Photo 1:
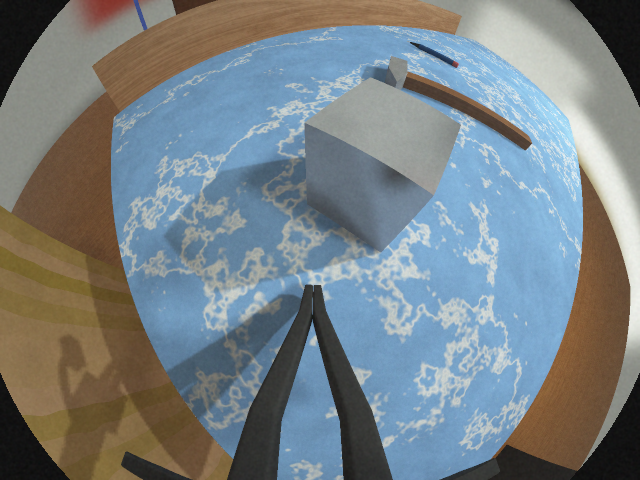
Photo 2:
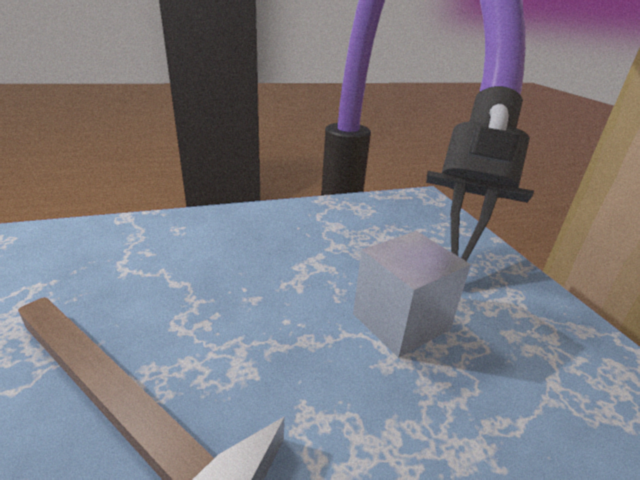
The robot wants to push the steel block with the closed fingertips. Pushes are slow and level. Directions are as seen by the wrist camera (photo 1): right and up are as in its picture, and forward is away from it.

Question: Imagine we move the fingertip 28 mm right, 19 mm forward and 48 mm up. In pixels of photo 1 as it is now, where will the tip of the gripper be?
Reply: [358, 210]

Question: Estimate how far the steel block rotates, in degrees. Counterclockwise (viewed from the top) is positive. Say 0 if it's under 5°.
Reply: 0

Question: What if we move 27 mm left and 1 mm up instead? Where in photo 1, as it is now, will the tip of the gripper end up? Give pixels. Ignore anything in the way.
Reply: [265, 289]

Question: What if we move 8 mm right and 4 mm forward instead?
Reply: [327, 289]

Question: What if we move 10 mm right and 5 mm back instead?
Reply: [332, 293]

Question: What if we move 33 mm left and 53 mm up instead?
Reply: [255, 196]
